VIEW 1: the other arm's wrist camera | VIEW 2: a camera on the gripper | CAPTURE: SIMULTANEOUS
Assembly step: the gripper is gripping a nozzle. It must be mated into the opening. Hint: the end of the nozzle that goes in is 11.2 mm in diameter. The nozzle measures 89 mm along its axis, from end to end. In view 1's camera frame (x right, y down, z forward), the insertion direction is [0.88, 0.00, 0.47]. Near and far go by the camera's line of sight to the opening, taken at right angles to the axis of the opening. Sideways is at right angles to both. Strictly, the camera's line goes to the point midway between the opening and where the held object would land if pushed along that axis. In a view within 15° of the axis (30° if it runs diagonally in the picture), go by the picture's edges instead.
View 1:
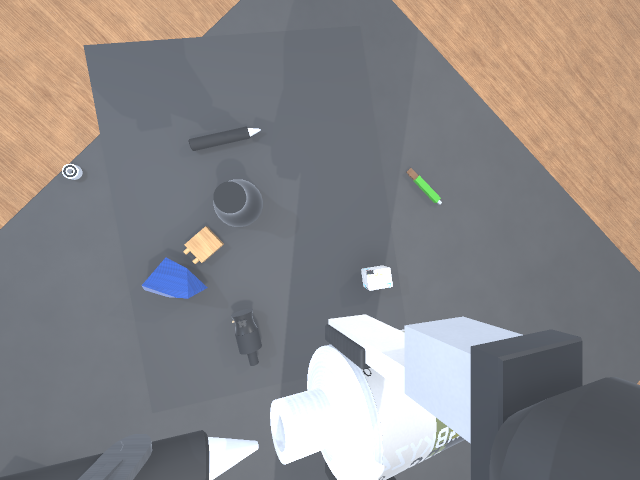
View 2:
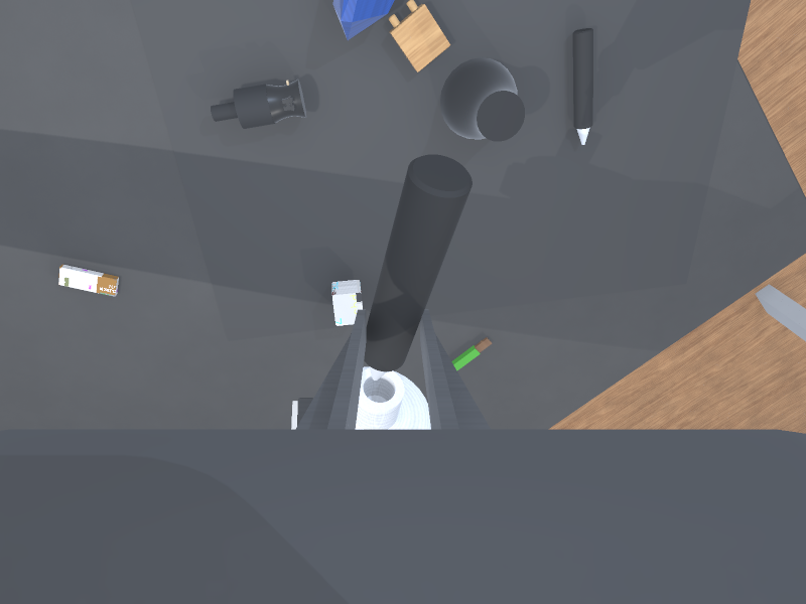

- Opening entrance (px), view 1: (278, 430)
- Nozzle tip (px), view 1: (257, 445)
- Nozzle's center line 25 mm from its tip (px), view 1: (168, 470)
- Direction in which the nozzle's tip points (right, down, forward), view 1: [0.88, 0.07, 0.48]
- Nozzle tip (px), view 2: (375, 377)
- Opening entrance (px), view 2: (379, 388)
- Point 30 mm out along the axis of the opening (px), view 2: (389, 339)
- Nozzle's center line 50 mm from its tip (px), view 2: (405, 284)
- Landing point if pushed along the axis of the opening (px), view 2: (373, 388)
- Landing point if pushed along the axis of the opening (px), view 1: (278, 437)

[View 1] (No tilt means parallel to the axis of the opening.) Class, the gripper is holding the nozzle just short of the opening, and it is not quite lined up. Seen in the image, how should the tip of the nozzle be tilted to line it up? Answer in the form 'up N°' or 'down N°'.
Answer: up 3°

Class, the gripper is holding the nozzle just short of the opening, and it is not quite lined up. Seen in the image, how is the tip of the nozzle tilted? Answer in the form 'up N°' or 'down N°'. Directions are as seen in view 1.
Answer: down 3°

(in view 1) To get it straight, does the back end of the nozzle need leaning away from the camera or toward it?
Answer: Away from the camera

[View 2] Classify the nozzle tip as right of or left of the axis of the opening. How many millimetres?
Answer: Left, 2.1 mm
